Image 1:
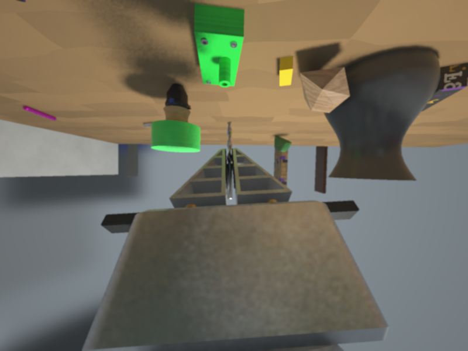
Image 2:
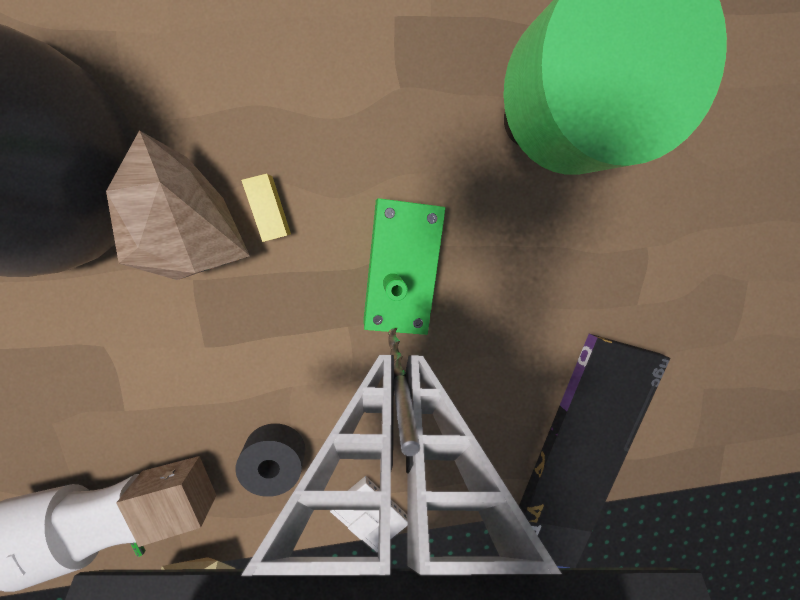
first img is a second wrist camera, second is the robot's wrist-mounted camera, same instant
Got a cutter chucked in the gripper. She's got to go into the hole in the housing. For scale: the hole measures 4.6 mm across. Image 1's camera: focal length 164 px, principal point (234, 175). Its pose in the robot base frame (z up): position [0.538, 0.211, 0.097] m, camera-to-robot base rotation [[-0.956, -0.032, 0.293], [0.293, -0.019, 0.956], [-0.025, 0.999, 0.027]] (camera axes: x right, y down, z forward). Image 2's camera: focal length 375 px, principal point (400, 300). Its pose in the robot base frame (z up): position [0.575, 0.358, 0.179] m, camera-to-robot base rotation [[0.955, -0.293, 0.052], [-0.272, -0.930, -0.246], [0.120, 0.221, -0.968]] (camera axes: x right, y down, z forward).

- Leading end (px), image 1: (229, 122)
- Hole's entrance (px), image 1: (224, 84)
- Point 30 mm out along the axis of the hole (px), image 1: (223, 125)
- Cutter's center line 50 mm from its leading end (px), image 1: (229, 194)
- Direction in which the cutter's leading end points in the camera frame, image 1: [-0.01, -0.99, 0.11]
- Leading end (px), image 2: (392, 330)
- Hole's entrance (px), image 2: (396, 290)
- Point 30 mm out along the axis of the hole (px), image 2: (407, 309)
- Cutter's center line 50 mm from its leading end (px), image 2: (409, 439)
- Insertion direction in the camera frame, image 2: [-0.12, -0.22, 0.97]
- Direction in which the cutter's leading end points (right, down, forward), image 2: [-0.08, -0.36, 0.93]
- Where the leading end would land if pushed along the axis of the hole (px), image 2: (385, 308)
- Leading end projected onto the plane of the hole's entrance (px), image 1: (230, 79)

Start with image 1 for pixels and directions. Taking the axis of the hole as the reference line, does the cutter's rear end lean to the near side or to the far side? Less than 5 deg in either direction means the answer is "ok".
Near side

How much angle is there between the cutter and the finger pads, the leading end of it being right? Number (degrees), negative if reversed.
2.8

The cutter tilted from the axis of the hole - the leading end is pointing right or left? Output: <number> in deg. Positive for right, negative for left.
-1.4

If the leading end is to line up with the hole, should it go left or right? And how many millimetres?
Left, 4 mm

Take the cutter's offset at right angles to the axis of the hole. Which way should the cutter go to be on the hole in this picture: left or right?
left

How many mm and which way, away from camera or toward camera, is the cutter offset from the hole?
7 mm toward the camera.

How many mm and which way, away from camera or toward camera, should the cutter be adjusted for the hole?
7 mm away from the camera.

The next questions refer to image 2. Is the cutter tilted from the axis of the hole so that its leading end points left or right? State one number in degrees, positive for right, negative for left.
1.9

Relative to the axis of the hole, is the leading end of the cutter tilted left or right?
Right

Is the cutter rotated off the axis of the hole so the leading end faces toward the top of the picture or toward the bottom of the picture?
Up

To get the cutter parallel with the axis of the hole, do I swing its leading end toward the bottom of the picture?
Yes
